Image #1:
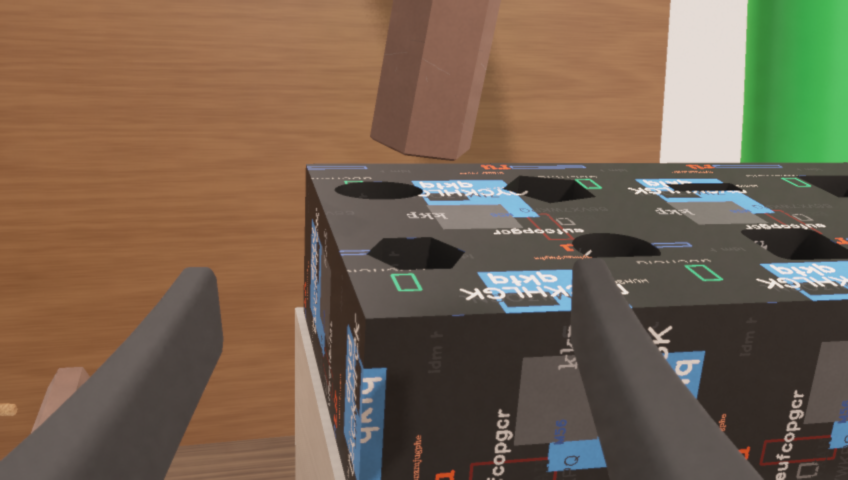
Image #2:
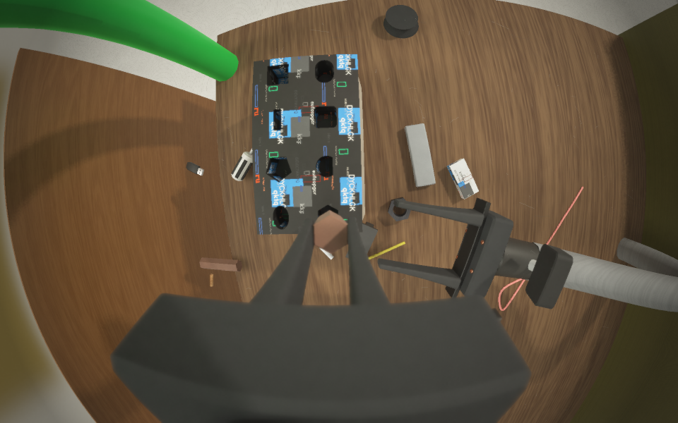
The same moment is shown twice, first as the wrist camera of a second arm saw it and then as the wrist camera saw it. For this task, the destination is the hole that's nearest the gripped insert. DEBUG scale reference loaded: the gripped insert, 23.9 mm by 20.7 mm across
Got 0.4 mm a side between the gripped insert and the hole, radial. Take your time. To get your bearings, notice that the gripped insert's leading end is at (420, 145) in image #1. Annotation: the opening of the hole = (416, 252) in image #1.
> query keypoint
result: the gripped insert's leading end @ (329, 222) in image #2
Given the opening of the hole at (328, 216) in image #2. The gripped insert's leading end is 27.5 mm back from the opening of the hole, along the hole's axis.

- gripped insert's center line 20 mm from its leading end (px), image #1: (436, 59)
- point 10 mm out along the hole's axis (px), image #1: (418, 213)
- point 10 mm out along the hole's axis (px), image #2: (327, 218)
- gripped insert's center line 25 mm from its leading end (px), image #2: (330, 224)
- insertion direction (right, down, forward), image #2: [0.00, -0.16, 0.99]
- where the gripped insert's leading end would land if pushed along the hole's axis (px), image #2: (330, 217)
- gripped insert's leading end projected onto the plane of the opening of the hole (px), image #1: (413, 256)
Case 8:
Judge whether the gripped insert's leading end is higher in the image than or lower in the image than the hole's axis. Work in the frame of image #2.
lower
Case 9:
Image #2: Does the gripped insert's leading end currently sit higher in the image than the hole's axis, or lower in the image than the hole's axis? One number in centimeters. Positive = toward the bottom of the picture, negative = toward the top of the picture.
+0.1
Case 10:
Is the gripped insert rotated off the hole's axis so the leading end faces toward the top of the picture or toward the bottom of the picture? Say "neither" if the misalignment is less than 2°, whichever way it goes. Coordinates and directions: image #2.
down
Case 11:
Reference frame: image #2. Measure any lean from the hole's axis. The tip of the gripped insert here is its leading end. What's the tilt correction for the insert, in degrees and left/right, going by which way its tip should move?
2.1° right
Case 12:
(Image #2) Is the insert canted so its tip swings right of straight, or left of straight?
Left
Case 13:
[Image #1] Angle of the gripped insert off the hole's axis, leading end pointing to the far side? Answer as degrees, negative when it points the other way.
+0.7
